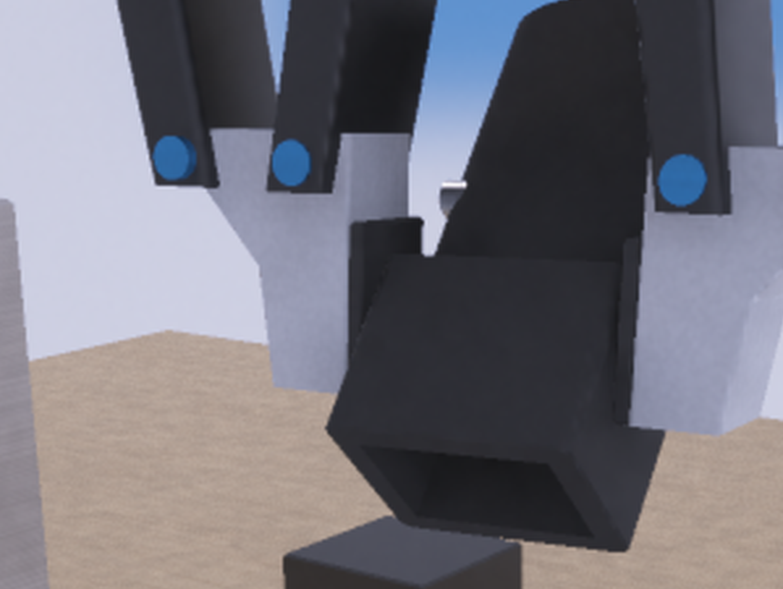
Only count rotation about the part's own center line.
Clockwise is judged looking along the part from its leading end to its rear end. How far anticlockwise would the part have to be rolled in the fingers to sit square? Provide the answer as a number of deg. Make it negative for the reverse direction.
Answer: -2.4
